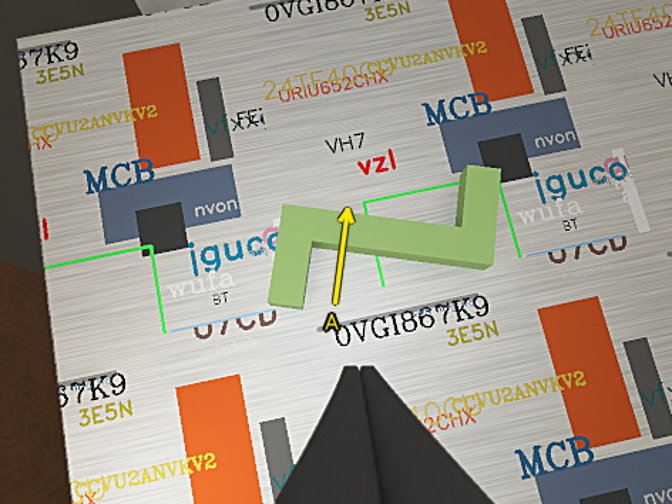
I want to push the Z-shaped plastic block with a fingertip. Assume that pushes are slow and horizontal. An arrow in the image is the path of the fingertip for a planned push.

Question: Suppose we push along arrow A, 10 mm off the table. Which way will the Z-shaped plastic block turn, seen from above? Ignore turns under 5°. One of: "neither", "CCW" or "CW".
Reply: CW
